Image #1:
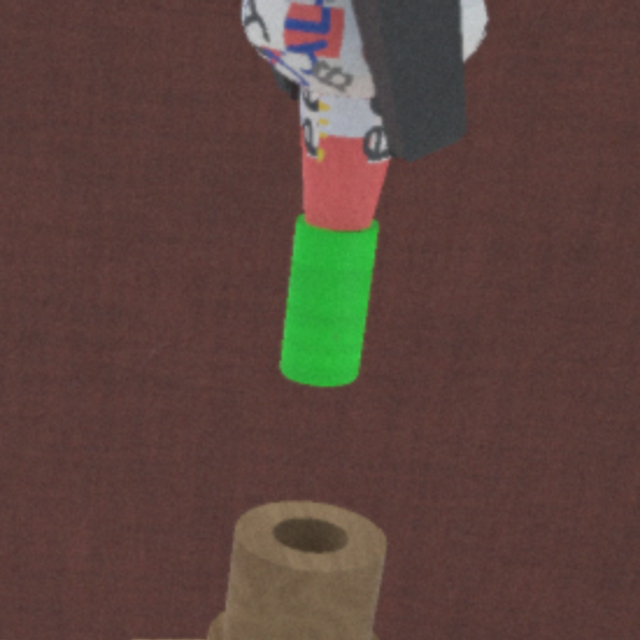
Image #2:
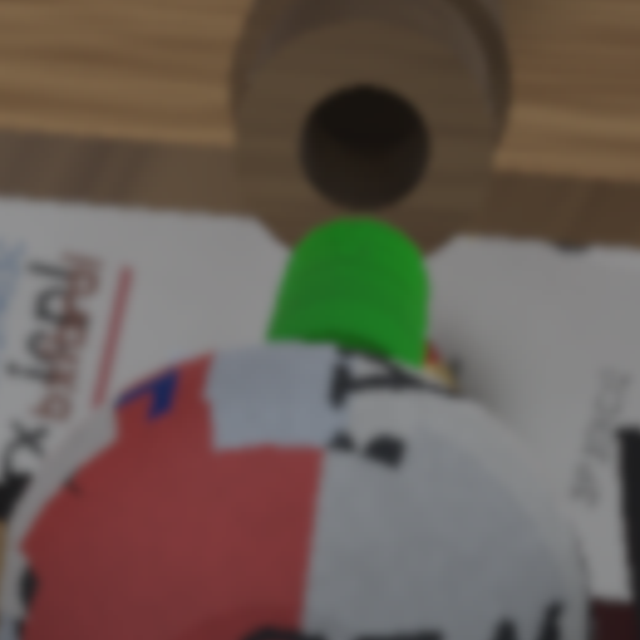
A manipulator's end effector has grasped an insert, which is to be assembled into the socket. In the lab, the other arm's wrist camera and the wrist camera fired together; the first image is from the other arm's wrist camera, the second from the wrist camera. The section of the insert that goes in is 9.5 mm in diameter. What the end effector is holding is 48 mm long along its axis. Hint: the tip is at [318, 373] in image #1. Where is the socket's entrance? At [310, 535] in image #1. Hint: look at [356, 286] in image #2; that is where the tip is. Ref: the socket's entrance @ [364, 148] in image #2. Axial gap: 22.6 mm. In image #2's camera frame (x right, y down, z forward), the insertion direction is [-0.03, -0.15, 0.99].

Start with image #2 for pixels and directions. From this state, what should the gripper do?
Move the insert 2.1 mm toward the camera. Then slide it straight in.
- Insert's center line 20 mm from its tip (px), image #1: [339, 207]
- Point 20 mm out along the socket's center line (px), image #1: [331, 391]
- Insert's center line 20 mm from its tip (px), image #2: [330, 426]
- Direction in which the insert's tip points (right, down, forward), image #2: [0.00, -0.15, 0.99]
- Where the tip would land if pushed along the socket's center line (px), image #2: [367, 175]
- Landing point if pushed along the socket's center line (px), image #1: [295, 536]
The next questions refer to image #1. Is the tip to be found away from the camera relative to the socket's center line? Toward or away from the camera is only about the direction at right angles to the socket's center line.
No
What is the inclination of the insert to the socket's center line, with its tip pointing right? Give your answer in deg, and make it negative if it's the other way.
+1
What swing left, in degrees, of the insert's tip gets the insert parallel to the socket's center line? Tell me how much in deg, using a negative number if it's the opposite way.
+1
